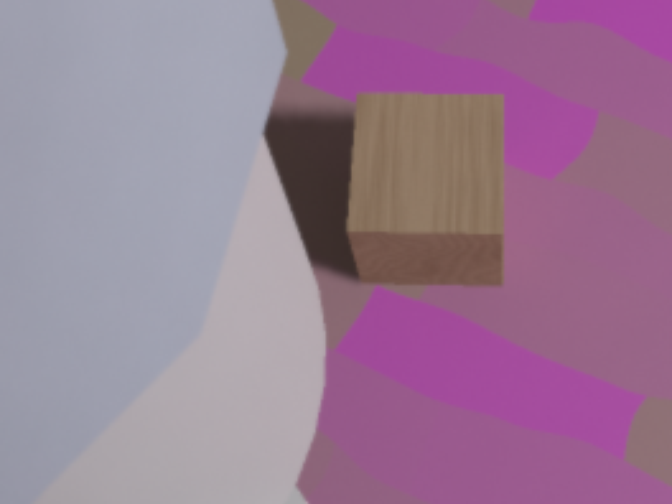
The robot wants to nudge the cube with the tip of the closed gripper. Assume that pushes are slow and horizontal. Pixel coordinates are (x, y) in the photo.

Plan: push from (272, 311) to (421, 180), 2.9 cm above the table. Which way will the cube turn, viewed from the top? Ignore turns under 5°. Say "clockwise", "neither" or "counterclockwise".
neither
